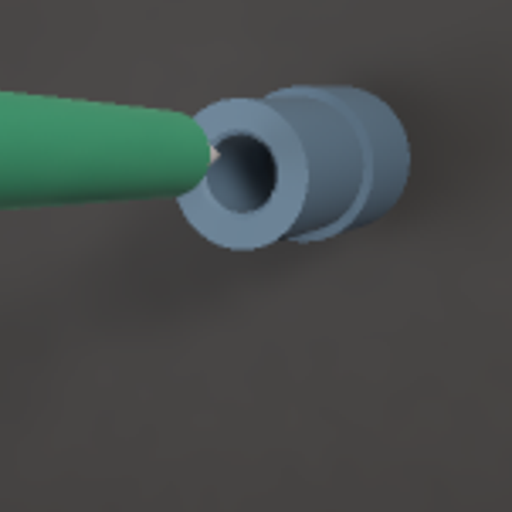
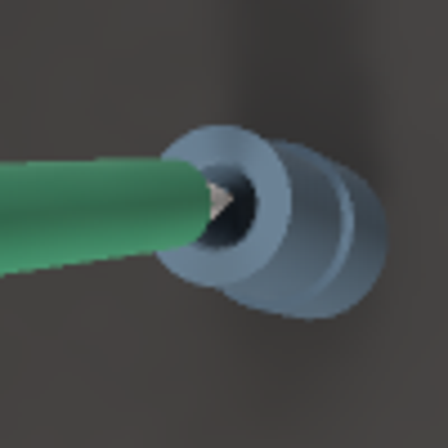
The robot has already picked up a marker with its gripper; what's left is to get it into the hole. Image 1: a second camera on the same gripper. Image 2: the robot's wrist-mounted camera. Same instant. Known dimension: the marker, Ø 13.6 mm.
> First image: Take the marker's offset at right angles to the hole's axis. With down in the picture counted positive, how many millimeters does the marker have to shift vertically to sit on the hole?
3.9 mm
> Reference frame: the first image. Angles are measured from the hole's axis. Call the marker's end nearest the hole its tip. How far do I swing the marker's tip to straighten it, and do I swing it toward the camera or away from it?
10°, toward the camera
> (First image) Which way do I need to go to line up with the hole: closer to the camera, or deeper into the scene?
Closer to the camera.
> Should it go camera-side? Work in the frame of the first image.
Yes.
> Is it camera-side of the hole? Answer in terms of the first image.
No.
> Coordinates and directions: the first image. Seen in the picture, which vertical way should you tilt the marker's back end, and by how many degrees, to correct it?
Down, 2°
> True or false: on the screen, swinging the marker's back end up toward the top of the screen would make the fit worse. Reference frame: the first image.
True
